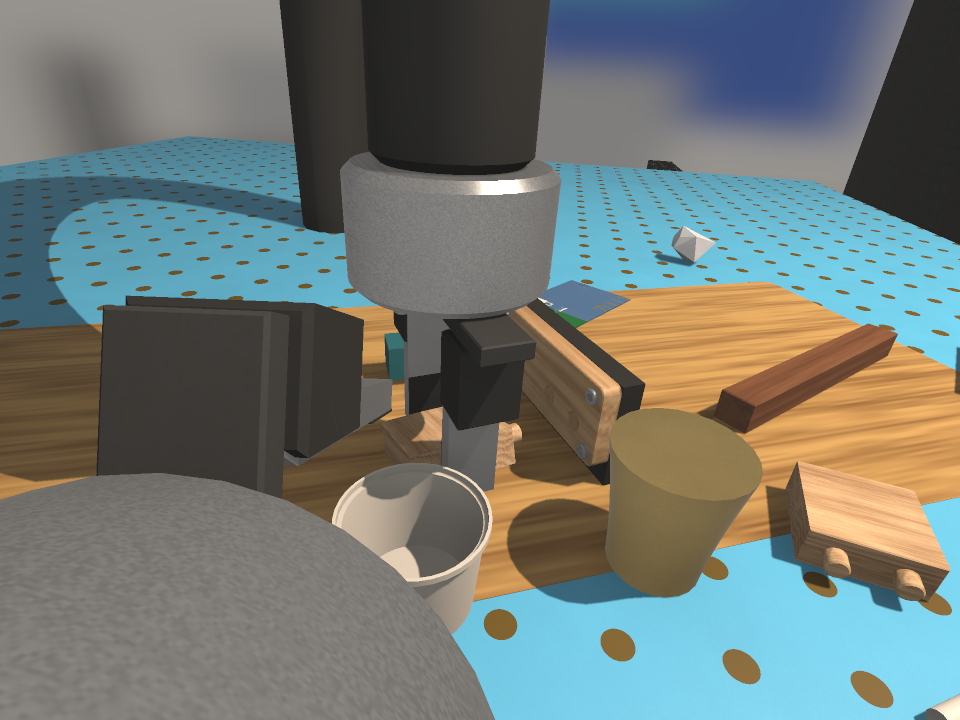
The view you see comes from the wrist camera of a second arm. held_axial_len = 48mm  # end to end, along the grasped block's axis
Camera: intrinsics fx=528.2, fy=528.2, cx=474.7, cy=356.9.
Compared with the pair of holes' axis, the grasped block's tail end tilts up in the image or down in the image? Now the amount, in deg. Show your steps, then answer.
Tip at (506, 424)
30 mm back along its center line: (440, 443)
If it were straight, that would be at (438, 437)
The difference has a component of 5.9 px down in the image
At about 2.52 px/mm, that's 5.9 / 2.52 = 2.3 mm
Its tail end leans asin(2.3 / 30) = 4° that way, so its tip points up in the image
Final answer: Down, 4 deg
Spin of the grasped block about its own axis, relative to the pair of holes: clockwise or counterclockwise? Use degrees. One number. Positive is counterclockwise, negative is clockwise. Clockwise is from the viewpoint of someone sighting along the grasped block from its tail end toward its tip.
16
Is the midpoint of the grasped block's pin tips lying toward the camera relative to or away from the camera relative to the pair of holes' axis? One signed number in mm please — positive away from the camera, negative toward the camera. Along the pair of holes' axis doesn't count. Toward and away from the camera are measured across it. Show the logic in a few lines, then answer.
Tip at (506, 424), pair of holes at (560, 407)
Gap along the axis ≈ 23.9 mm
Pushed straight in, it lands at (555, 414)
Its miss has a component of 6.3 px away from the camera
Scale that way ≈ 1.09 px/mm
Offset = 6.3 / 1.09 = 5.8 mm
Final answer: 5.8
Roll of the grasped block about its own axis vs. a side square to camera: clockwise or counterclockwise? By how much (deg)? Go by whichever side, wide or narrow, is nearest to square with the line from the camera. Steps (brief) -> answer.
Across its tip, its midline runs from (505, 416) to (506, 432)
Square to the camera, that would run from (503, 415) to (508, 432)
So it's rolled about 25° clockwise
Final answer: Clockwise, 25 deg
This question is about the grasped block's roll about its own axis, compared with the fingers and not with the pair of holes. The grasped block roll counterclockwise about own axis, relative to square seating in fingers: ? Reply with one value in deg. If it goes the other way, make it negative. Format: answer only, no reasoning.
16
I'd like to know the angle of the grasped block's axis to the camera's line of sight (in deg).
66 deg
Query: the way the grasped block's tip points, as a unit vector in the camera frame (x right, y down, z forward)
[0.90, -0.21, 0.38]
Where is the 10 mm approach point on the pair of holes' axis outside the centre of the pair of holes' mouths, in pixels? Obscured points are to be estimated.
(539, 411)
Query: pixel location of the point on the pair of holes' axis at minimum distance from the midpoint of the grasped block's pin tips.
(510, 417)
